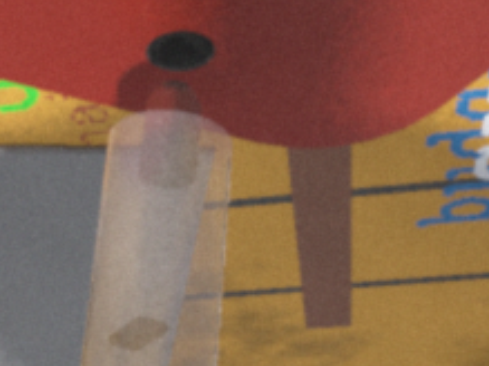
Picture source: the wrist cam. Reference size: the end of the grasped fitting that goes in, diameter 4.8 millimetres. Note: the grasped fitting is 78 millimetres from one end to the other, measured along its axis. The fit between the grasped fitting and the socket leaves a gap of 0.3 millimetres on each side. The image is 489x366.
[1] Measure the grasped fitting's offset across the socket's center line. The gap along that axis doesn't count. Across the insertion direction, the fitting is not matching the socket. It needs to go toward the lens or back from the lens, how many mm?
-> Toward the lens, 1 mm.

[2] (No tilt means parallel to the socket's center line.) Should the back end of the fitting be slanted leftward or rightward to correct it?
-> It should be slanted rightward.

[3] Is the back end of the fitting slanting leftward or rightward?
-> It slants leftward.
